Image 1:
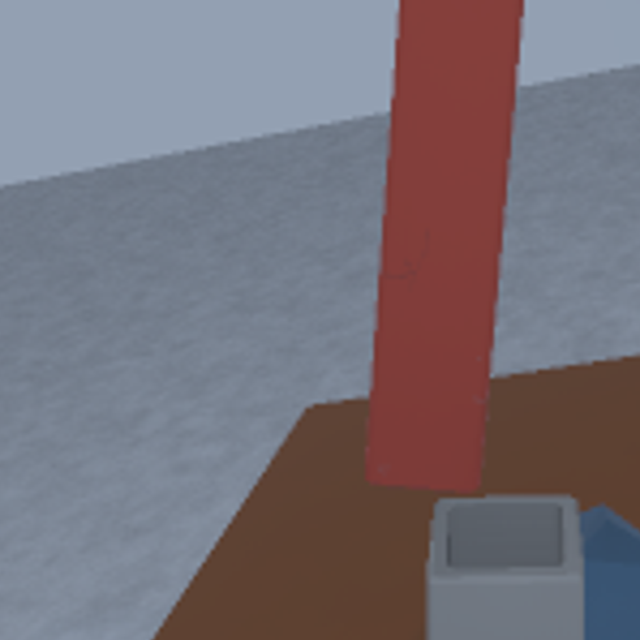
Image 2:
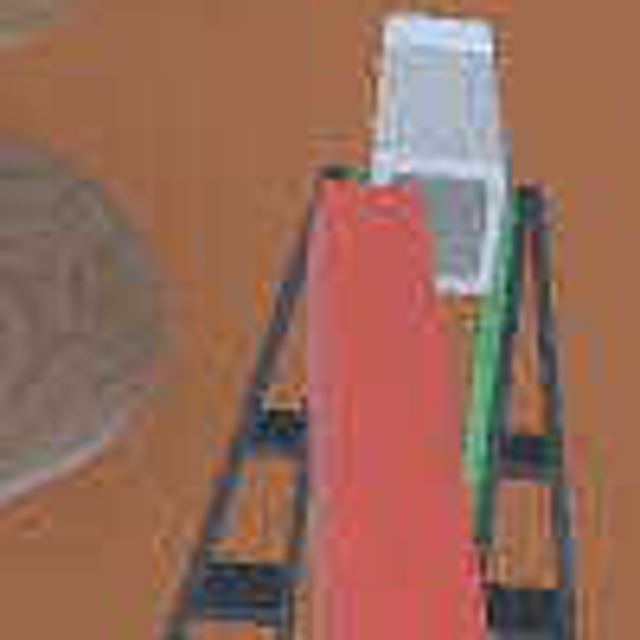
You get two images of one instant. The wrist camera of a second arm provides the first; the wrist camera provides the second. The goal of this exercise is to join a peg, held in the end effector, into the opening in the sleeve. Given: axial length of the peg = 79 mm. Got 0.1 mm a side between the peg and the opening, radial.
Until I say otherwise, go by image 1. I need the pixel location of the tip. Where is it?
[426, 458]
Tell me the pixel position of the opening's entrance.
[506, 534]
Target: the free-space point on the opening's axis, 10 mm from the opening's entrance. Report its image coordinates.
[505, 418]
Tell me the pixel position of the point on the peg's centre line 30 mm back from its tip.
[454, 121]
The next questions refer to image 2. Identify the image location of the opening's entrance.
[434, 226]
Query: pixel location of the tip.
[363, 229]
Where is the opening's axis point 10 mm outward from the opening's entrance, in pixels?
[434, 267]
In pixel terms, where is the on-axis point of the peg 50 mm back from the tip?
[394, 591]
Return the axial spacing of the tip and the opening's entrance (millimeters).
6 mm
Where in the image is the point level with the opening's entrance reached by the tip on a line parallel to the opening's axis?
[365, 206]
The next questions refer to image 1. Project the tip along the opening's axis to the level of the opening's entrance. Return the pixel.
[427, 527]
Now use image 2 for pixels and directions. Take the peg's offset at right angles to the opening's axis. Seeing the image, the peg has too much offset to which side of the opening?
The left
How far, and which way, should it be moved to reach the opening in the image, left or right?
7 mm right
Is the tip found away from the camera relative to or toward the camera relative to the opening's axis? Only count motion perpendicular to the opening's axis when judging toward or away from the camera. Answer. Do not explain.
toward
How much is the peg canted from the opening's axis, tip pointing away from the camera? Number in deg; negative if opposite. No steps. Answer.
-6
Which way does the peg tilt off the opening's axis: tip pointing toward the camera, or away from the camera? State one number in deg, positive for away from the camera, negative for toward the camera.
-6
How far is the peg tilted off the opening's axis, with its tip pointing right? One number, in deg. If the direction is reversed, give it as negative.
-5
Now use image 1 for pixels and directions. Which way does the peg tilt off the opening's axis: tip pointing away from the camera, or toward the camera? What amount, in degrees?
away, 6°
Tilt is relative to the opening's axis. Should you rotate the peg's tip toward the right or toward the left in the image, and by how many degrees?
Toward the right, 5°
